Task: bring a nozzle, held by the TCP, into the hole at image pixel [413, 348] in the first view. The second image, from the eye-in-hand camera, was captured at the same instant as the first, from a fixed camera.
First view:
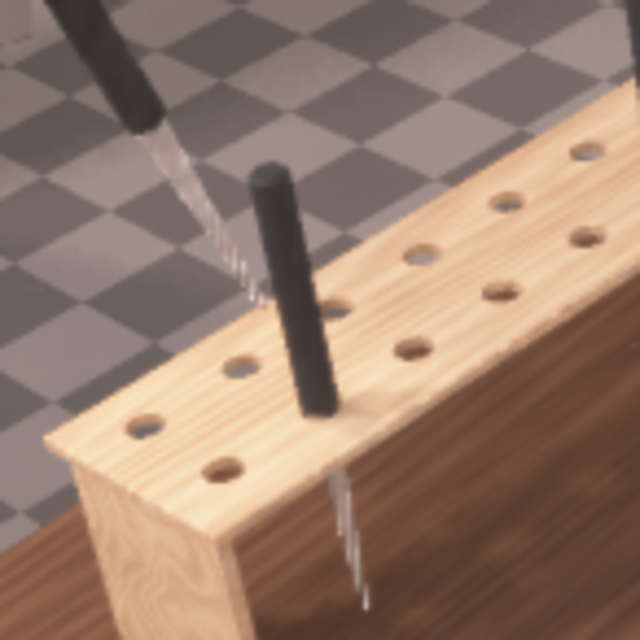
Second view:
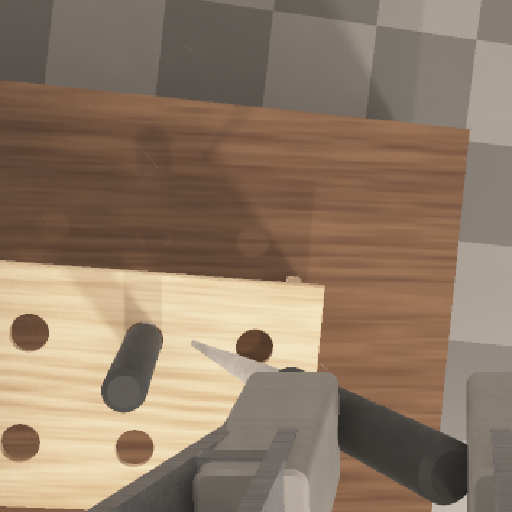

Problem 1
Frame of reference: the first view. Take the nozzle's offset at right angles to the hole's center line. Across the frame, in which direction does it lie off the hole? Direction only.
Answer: left
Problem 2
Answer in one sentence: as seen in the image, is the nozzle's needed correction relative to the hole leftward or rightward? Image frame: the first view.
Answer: Its needed correction is rightward.
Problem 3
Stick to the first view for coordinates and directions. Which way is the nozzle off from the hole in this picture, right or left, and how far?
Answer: Left, 23.5 mm
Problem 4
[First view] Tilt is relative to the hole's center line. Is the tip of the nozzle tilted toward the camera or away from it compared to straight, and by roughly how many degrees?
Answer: Away from the camera, 11.9°
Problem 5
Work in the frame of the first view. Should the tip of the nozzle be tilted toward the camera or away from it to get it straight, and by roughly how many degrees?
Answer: Toward the camera, 11.9°
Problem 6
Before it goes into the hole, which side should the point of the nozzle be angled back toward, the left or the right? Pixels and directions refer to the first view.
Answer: It should be angled back toward the left.
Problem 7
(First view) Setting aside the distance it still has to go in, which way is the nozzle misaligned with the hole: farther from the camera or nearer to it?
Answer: Nearer
